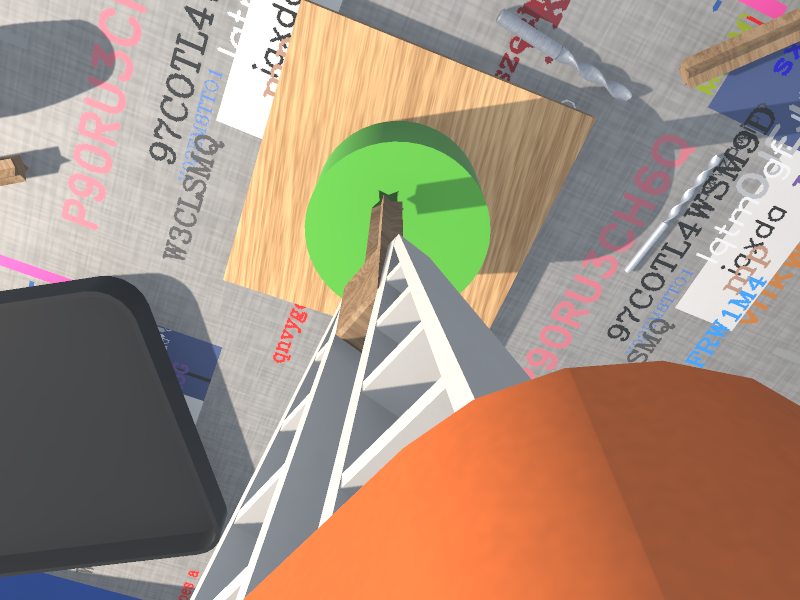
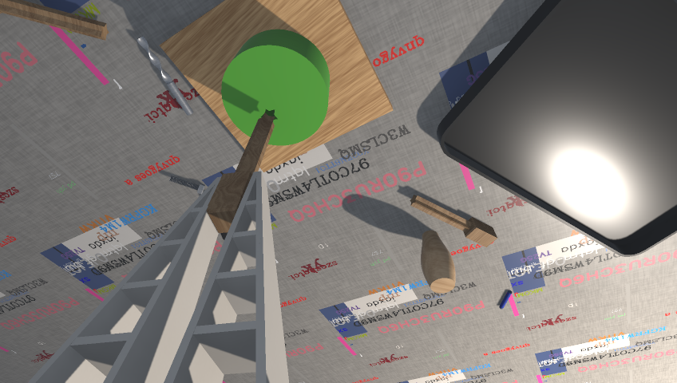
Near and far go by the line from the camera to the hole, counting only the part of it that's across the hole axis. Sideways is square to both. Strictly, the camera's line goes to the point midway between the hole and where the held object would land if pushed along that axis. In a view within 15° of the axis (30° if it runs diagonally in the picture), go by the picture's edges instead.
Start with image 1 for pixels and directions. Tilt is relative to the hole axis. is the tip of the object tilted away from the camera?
yes

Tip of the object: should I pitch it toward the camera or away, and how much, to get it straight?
Toward, 3°

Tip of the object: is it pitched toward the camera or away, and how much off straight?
Away, 3°

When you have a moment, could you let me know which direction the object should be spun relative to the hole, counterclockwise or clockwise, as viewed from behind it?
Counterclockwise

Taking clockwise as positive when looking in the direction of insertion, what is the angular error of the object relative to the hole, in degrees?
19°

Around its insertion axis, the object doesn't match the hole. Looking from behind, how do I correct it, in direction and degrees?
Counter-clockwise by 19°
